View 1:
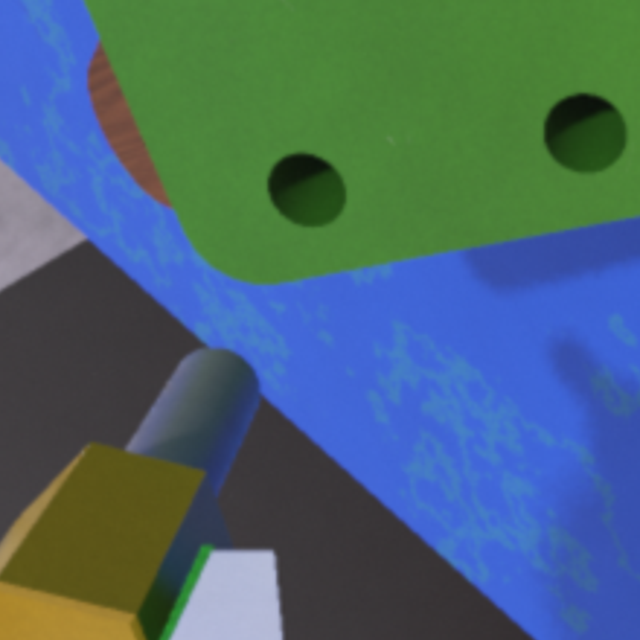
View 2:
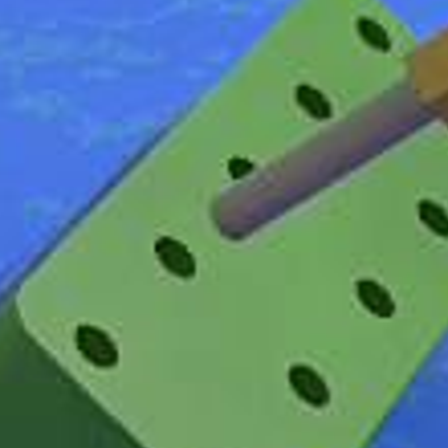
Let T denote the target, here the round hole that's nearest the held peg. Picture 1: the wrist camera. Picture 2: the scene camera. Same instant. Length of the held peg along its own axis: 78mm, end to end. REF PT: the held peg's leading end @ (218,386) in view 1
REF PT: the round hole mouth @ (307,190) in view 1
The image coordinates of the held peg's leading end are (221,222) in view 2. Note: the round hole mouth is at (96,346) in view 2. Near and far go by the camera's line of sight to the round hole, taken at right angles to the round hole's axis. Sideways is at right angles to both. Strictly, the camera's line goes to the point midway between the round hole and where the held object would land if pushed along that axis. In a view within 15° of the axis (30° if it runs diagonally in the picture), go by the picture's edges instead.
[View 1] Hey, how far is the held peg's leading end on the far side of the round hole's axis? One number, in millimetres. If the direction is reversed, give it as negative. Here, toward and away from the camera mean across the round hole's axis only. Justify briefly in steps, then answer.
View 1: tip at (218,386), round hole at (307,190)
View 2: tip at (221,222), round hole at (96,346)
Let g be the gap along the axis, d the offset away from view 1's camera, and s the offset to the right in view 1
s ≈ 1.2 mm
In view 1 it looks 23.5 mm out along the axis: 0.51 g + 0.86 d = 23.5
In view 2 it looks 32.6 mm out along the axis: 0.79 g - 0.46 d - 0.41 s = 32.6
Solving: g = 43.0 mm, d = 1.8 mm
Final answer: 1.8
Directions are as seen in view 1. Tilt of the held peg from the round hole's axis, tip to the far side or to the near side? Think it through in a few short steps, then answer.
If it were straight, the held peg would be seen about 37° from end-on
It's seen about 19° from end-on
Its back end leans 37 - 19 = 18° to the near side, so its tip points to the far side
Final answer: Far side
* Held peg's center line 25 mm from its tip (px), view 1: (178,461)
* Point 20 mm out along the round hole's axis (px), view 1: (267,266)
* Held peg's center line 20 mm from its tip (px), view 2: (309,167)
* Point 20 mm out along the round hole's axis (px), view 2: (156,288)
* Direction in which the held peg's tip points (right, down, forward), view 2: [-0.73, 0.52, 0.45]
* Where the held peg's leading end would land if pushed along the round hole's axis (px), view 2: (89,349)
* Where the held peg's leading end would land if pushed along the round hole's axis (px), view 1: (308,208)
